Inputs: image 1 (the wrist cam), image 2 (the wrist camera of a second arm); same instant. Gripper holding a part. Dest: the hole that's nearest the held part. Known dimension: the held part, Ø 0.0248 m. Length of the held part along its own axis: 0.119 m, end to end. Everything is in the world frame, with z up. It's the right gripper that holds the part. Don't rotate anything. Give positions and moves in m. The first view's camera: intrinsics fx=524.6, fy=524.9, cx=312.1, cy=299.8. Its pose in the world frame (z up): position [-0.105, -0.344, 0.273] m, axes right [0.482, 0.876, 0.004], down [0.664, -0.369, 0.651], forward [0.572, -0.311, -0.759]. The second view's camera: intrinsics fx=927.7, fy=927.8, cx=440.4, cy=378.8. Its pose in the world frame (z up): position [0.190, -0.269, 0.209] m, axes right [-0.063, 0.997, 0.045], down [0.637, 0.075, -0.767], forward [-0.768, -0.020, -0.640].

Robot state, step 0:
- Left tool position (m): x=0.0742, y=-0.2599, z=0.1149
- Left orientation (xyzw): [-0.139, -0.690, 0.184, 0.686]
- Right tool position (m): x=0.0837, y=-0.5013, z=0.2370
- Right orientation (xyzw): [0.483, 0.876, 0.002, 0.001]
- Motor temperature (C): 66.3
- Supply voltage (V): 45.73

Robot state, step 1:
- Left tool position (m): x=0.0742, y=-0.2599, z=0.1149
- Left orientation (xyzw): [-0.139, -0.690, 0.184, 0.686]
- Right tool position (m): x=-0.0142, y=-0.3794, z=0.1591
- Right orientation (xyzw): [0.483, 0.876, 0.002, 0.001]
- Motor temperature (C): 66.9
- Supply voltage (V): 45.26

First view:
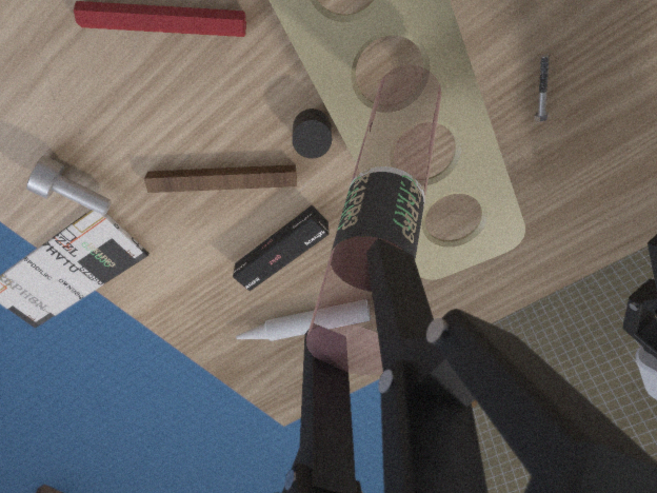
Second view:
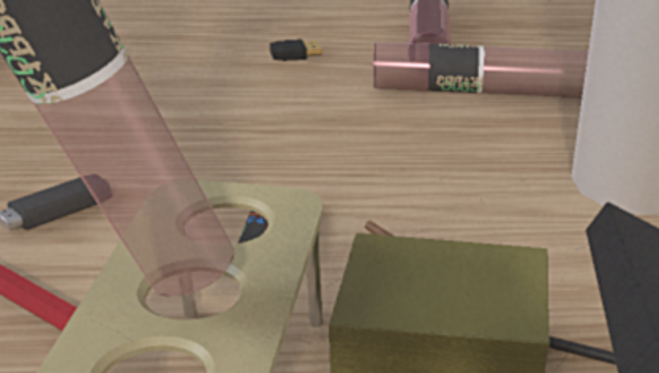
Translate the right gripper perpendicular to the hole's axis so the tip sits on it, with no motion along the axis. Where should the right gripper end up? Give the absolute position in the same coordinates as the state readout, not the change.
x=-0.0211, y=-0.3831, z=0.1591
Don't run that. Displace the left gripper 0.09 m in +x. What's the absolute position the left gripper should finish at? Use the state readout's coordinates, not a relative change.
x=0.1642, y=-0.2599, z=0.1149
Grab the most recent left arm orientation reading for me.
[-0.139, -0.690, 0.184, 0.686]
